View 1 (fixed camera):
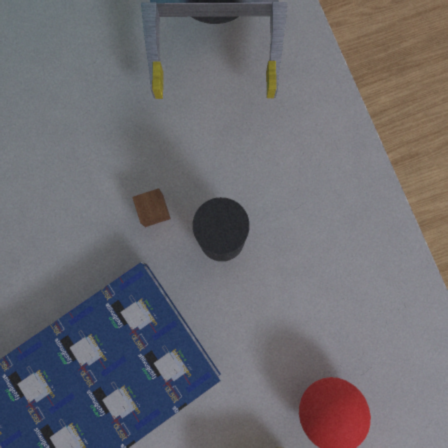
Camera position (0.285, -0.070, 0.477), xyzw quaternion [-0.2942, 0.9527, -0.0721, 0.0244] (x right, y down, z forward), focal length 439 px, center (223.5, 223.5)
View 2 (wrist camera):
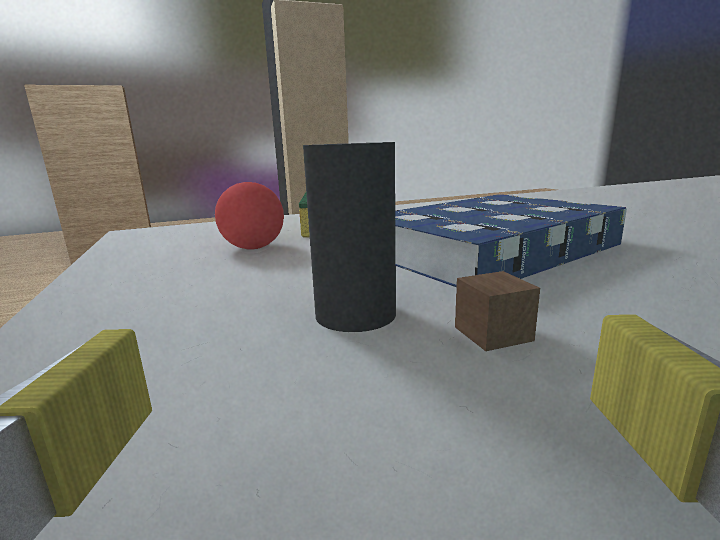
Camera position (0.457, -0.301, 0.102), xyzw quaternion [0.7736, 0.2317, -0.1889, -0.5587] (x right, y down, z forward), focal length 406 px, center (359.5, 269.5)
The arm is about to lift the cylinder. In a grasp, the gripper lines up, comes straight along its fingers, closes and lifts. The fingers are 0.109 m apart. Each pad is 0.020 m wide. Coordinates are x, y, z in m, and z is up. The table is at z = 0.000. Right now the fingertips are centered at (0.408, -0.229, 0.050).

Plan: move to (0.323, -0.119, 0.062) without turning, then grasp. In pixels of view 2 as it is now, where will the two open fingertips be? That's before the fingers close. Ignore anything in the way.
(253, 219) and (448, 213)

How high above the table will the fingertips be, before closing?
0.062 m

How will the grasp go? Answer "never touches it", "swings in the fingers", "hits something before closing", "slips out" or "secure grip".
secure grip
